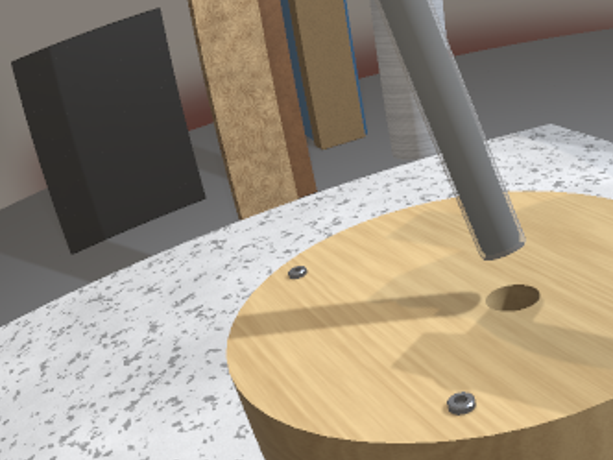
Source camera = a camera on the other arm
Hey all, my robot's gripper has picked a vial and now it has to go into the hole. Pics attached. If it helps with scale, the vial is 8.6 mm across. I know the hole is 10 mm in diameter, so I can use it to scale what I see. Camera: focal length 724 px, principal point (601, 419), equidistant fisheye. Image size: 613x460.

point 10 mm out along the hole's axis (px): (506, 247)
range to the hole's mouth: 13.2 cm
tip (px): (504, 251)
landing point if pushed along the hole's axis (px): (509, 295)

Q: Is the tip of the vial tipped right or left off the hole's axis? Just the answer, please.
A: right

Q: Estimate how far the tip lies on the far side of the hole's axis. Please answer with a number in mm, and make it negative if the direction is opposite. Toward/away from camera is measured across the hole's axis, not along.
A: 1

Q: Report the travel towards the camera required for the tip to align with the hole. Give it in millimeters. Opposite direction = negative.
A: 1
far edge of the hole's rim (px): (511, 285)
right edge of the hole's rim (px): (540, 294)
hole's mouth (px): (512, 297)

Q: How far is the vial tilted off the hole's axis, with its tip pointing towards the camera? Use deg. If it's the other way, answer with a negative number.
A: 11
